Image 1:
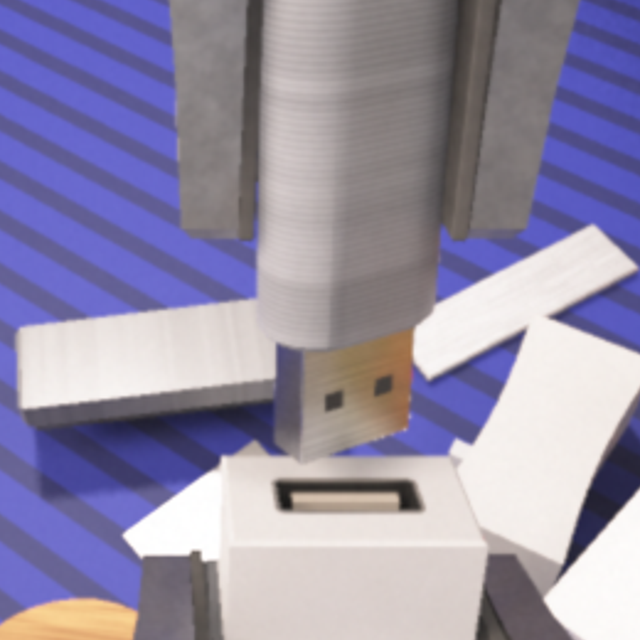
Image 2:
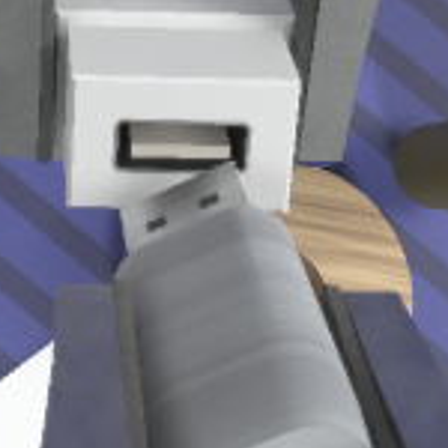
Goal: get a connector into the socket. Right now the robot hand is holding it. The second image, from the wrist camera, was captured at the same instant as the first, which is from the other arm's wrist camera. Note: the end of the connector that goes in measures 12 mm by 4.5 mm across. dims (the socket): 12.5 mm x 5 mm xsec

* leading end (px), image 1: (341, 436)
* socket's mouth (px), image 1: (347, 495)
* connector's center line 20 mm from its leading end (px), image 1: (350, 233)
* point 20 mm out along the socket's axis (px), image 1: (364, 291)
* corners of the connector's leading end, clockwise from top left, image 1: (272, 443), (380, 408), (409, 430), (300, 467)
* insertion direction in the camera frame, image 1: [0.00, 0.89, 0.45]
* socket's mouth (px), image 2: (181, 146)
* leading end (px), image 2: (184, 202)
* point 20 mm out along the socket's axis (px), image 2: (203, 253)
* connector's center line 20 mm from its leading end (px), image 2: (216, 315)
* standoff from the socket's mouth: 3.7 mm
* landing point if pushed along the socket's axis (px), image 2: (180, 184)
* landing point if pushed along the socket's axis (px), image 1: (339, 471)
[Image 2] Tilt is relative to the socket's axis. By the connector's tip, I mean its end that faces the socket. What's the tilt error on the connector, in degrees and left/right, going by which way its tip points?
2.3° left
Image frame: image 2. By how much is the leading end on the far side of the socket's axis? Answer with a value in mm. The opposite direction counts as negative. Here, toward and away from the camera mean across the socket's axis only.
4.0
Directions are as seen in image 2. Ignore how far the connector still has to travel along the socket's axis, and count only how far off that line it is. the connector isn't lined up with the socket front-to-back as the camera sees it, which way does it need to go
forward, toward the camera
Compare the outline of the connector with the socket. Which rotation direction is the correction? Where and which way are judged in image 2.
Clockwise
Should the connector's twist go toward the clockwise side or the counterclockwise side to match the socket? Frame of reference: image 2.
clockwise
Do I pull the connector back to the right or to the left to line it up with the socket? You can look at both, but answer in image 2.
right
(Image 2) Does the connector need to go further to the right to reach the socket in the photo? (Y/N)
Y
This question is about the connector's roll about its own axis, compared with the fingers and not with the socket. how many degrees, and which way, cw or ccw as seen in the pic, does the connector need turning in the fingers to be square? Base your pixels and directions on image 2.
27.8° cw
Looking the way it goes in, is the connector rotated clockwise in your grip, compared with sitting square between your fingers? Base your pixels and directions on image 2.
No
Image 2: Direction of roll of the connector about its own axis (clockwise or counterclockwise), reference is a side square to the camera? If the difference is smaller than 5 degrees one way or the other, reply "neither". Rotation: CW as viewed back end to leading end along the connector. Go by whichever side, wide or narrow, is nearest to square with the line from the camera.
counterclockwise
